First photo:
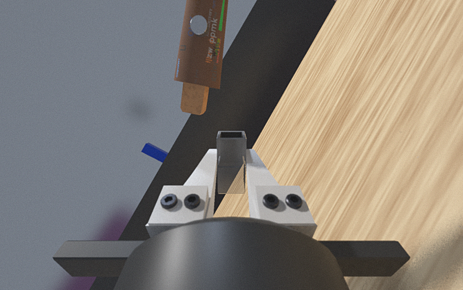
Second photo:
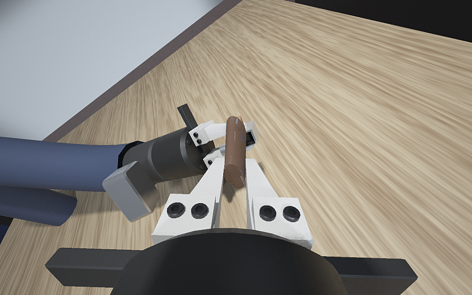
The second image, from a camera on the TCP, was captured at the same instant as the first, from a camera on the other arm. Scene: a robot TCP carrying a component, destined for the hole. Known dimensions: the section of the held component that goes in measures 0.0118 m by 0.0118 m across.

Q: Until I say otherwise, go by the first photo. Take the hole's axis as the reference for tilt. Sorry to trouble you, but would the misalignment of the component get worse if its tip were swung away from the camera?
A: No
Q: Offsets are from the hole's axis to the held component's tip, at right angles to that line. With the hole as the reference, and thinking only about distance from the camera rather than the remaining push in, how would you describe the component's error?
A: Further from the camera than the target
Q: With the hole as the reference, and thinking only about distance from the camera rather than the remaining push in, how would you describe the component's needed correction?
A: Closer to the camera
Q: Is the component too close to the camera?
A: No.
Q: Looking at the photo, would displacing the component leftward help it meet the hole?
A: No
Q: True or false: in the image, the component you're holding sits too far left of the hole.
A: True
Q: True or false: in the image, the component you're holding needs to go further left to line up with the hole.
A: False
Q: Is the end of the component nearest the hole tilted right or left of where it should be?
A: left
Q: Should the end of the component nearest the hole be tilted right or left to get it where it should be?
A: right
